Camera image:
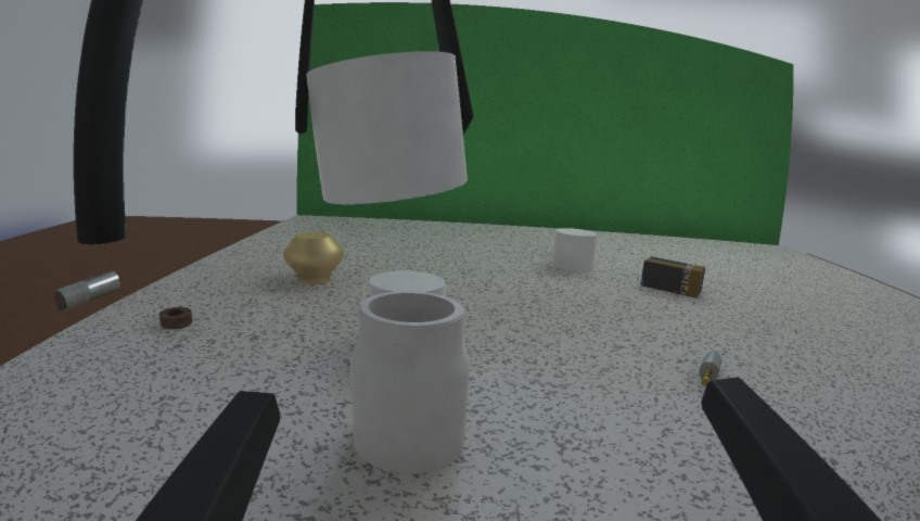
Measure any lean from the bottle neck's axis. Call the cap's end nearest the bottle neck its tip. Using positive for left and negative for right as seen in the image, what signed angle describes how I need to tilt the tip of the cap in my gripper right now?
9°
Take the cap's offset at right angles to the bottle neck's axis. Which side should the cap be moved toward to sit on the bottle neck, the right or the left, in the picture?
right
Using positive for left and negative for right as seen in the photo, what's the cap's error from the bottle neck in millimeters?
+6 mm
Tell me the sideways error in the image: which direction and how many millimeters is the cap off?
Left, 6 mm
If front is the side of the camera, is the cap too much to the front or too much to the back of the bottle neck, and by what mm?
Too much to the front, 13 mm.
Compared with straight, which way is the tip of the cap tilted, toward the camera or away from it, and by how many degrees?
Away from the camera, 4°
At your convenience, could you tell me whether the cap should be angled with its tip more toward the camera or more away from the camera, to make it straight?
Toward
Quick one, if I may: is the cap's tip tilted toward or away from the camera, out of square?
Away
